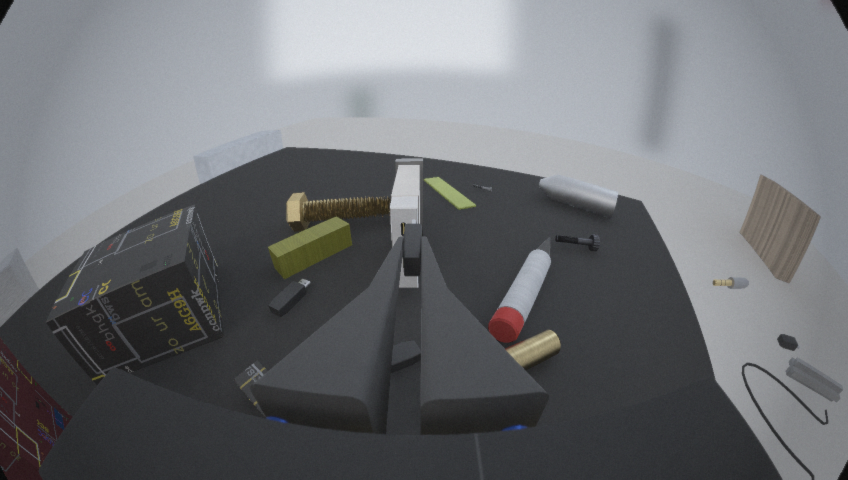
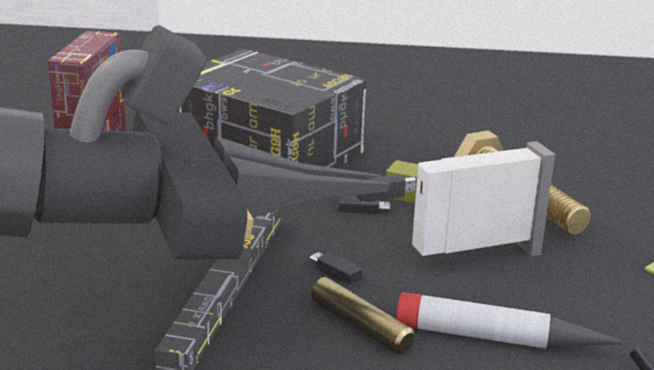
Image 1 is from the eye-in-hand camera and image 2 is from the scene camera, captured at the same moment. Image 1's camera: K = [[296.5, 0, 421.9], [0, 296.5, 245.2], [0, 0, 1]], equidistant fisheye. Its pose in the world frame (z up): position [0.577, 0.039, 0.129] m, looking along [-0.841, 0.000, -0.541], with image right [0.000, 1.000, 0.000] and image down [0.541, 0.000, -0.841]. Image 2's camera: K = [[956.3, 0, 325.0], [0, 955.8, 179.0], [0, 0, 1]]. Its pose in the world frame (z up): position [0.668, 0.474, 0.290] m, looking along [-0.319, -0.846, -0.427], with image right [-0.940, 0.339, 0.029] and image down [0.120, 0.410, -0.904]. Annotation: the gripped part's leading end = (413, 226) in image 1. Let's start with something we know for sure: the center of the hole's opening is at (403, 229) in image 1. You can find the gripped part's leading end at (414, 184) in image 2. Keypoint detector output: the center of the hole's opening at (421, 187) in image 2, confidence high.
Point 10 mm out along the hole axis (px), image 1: (402, 239)
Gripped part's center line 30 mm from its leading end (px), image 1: (412, 262)
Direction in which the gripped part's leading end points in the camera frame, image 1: [0.00, -0.54, 0.84]
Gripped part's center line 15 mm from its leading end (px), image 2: (389, 187)
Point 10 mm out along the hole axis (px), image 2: (405, 189)
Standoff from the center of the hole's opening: 0.0078 m
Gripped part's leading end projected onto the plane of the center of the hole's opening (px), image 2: (426, 182)
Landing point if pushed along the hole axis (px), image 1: (414, 219)
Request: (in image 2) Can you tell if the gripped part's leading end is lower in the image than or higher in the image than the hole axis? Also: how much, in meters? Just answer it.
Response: Higher, 0.0027 m
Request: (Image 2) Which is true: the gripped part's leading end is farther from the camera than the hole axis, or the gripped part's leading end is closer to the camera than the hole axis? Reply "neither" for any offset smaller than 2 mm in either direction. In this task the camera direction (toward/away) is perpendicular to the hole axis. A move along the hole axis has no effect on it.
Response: Closer
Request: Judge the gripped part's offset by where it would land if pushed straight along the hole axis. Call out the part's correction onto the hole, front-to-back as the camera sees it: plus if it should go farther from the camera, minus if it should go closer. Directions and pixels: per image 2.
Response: +7.9 mm
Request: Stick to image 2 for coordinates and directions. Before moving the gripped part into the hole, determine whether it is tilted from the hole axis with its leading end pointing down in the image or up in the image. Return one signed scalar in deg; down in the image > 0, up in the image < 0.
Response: 0.0
